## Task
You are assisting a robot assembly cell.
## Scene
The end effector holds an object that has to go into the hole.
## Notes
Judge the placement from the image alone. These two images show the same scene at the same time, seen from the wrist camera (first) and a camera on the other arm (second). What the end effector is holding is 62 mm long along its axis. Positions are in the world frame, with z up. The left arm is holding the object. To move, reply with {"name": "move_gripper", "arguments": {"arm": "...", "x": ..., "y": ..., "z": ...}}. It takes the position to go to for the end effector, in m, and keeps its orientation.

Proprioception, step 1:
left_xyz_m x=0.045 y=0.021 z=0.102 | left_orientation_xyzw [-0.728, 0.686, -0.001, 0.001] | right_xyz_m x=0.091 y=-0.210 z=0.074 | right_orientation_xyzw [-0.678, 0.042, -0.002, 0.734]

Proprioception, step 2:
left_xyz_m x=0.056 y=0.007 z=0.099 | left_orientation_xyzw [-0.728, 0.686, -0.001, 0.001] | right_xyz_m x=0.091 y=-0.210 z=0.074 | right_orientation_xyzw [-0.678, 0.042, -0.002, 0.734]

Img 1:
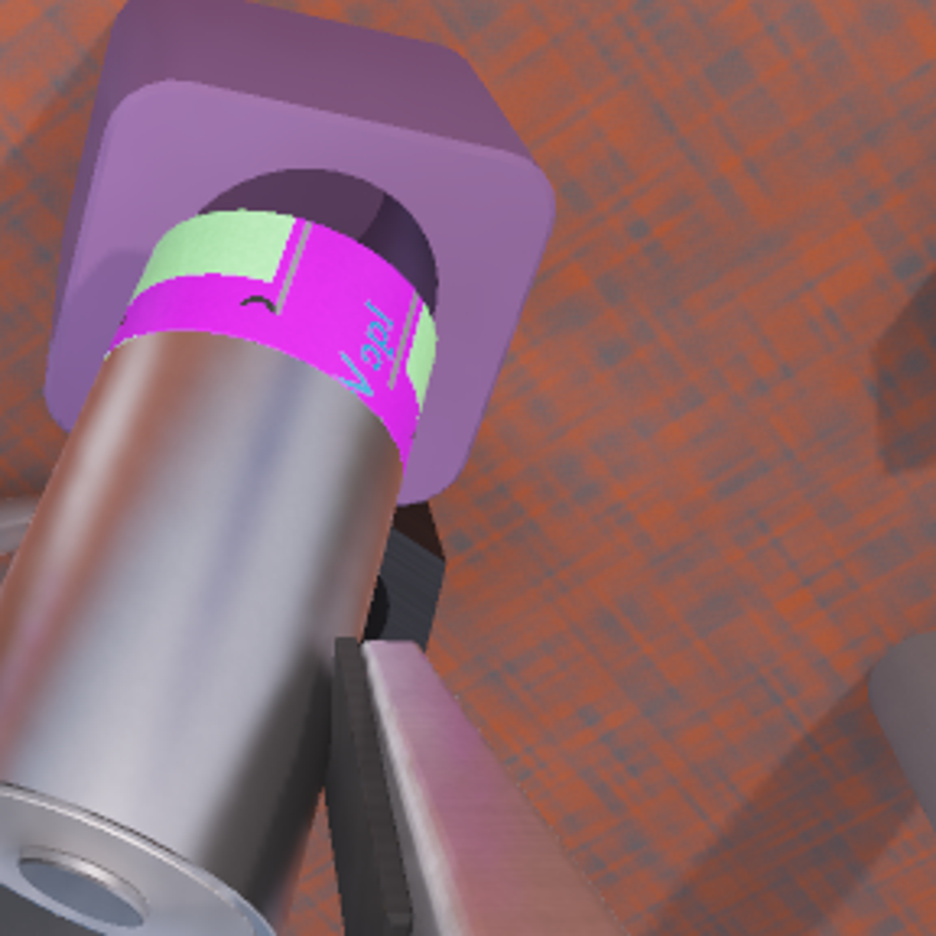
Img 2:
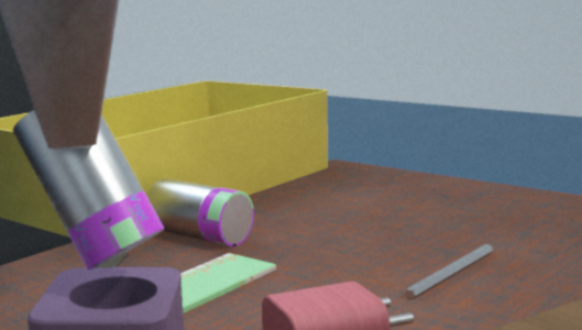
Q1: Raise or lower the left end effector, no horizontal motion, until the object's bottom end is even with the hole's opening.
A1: {"name": "move_gripper", "arguments": {"arm": "left", "x": 0.056, "y": 0.007, "z": 0.084}}

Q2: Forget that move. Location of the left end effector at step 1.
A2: x=0.045 y=0.021 z=0.102
